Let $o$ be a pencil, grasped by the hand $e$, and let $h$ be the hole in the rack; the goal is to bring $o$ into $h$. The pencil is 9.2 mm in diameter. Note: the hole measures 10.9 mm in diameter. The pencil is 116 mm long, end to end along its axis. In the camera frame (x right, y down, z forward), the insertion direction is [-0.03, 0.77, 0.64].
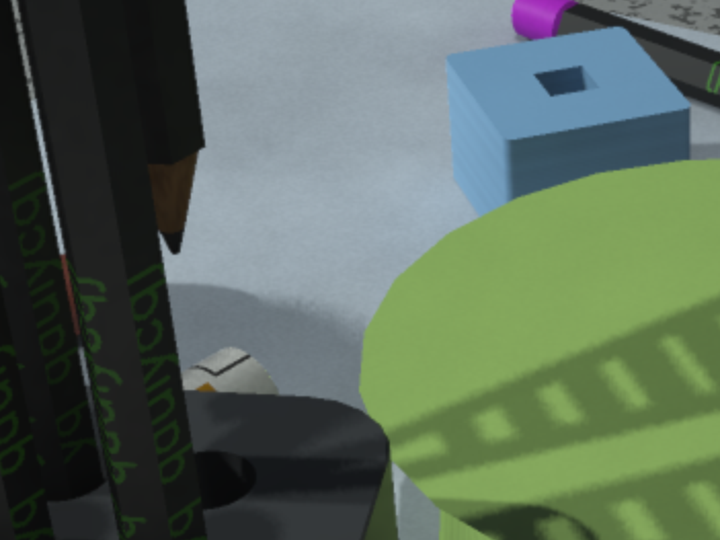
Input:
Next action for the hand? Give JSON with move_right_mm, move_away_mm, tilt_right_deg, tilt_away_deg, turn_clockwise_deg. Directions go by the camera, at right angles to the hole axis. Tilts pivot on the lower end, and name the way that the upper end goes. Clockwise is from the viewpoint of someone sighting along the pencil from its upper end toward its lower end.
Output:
{"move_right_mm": -0.5, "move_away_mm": -0.7, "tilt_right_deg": 0, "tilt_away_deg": 0, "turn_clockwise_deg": 0}
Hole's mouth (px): [205, 480]
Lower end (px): [175, 252]
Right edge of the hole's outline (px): [256, 473]
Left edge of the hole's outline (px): [154, 486]
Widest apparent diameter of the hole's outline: 103 px
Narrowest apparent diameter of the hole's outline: 58 px
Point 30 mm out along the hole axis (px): [167, 237]
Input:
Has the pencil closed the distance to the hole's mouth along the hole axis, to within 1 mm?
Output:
No
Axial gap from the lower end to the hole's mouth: 27.8 mm
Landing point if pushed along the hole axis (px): [210, 475]
